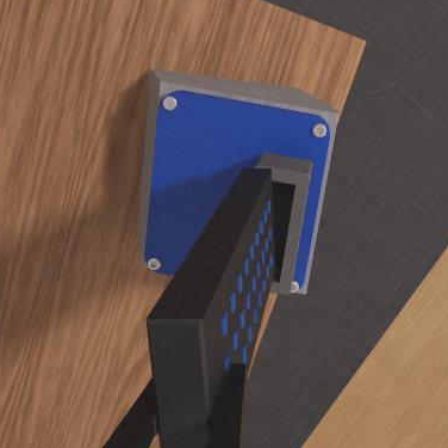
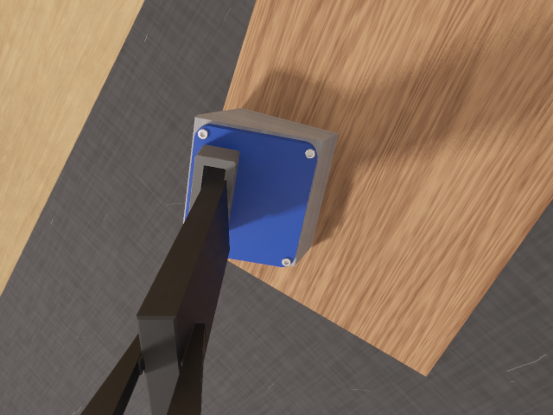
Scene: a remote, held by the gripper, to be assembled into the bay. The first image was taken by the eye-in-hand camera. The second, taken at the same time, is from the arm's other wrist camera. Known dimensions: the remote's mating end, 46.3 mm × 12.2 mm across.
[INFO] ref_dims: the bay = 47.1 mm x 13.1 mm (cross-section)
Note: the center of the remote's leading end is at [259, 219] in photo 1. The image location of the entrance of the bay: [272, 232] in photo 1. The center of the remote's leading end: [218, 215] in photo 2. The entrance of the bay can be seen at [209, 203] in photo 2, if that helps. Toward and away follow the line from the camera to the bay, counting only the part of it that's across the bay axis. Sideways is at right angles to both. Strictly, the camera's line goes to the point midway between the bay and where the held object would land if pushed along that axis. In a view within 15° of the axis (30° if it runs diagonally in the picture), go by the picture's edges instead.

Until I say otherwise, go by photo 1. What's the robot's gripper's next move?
Roll the remote 10.5° clockwise, as seen from its rear end. Move the remote 0.0073 m to the right and 0.0046 m away from the viewer. Then push it straight in.
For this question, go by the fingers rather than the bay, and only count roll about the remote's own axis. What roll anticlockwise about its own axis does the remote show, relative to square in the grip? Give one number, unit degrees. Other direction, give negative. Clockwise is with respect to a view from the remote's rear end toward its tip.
0.0
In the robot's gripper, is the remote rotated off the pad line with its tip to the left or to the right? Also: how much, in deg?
0.4° left
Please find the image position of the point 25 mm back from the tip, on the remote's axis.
[251, 240]
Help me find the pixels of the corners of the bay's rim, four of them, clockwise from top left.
[265, 179], [295, 184], [279, 283], [250, 278]
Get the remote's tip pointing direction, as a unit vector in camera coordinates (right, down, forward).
[-0.01, -0.29, 0.96]
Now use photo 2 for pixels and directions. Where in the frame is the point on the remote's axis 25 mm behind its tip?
[212, 233]
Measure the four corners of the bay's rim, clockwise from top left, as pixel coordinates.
[203, 165], [225, 169], [215, 239], [194, 236]
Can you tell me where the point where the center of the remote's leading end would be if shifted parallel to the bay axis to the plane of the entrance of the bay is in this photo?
[218, 214]
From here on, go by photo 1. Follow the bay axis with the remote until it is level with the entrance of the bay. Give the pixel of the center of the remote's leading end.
[260, 218]
